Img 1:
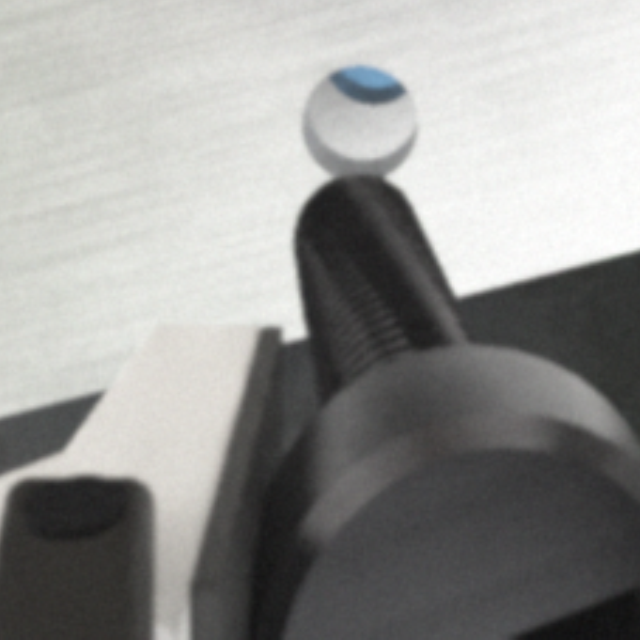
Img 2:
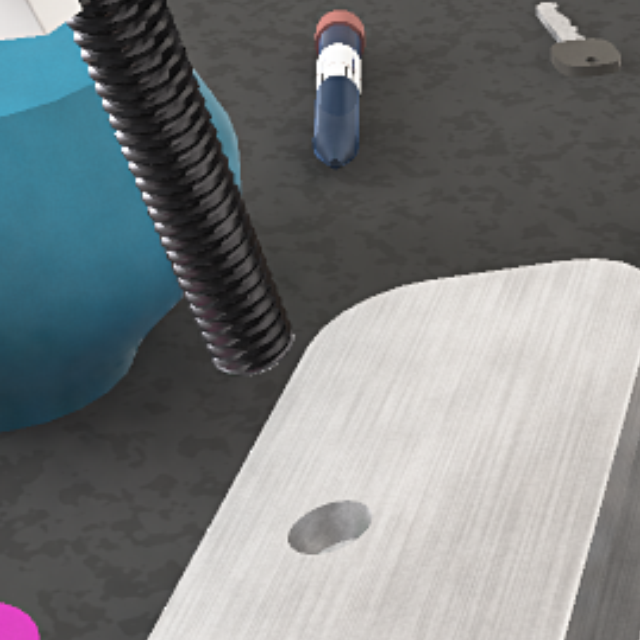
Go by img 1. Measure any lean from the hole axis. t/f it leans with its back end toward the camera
true
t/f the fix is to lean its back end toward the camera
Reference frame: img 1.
false
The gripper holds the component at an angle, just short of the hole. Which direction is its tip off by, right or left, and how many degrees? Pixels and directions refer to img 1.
Left, 7 degrees
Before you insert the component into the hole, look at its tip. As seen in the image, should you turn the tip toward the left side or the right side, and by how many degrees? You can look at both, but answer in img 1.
The right side, 7 degrees
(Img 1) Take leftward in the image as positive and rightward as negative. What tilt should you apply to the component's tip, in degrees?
-7°
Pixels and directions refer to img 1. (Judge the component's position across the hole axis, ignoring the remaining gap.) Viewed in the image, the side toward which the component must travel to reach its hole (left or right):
Left
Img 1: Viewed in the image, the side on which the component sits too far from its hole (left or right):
Right
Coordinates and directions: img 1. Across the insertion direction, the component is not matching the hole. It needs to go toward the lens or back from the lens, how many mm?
Back from the lens, 0.8 mm.
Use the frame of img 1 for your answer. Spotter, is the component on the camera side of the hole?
Yes
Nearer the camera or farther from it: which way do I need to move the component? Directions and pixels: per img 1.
Farther from it.
